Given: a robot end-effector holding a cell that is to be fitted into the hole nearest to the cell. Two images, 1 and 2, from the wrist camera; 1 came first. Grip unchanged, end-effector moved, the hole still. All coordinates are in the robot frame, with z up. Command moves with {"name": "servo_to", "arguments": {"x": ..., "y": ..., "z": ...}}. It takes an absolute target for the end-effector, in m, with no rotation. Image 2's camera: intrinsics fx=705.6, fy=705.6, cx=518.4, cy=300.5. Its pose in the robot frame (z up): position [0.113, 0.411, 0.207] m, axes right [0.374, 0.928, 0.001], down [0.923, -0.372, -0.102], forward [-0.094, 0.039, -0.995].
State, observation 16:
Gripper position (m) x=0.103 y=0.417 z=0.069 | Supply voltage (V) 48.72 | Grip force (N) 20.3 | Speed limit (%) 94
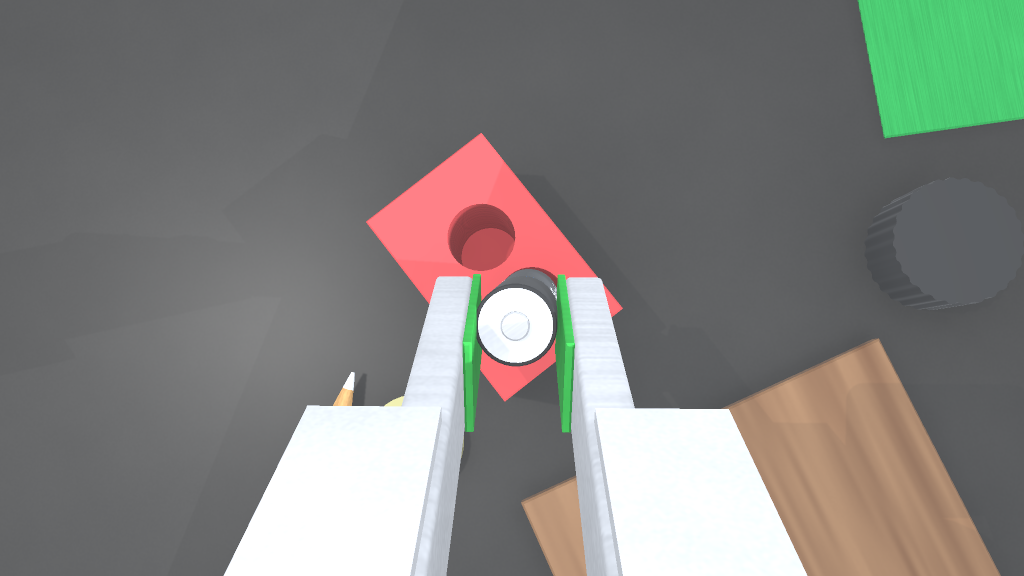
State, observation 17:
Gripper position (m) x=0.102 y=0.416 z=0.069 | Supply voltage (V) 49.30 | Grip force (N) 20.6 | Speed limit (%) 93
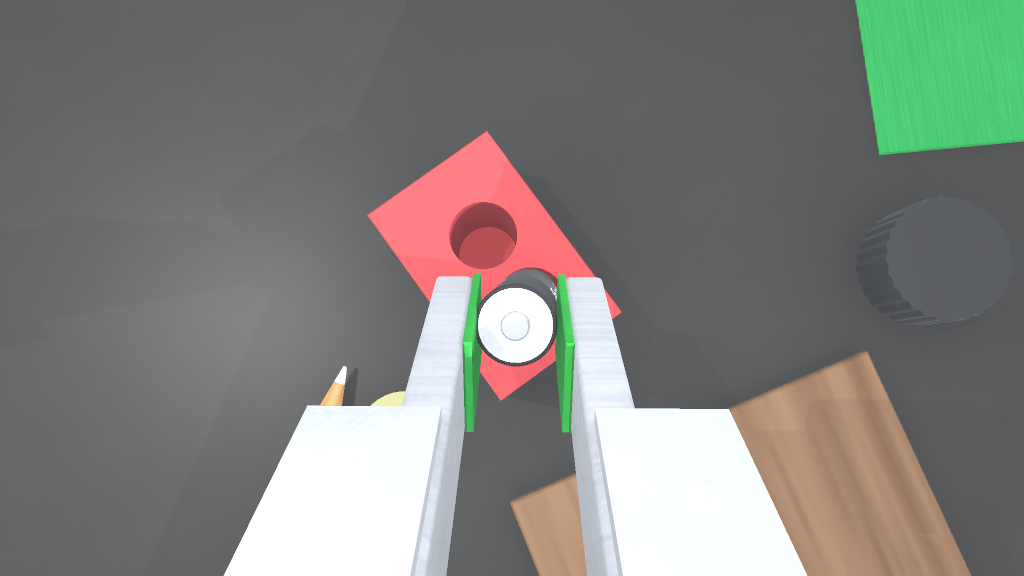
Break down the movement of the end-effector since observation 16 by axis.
x=-0.001 y=-0.001 z=0.000
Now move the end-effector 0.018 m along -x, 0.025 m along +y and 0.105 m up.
{"name": "servo_to", "arguments": {"x": 0.084, "y": 0.441, "z": 0.174}}
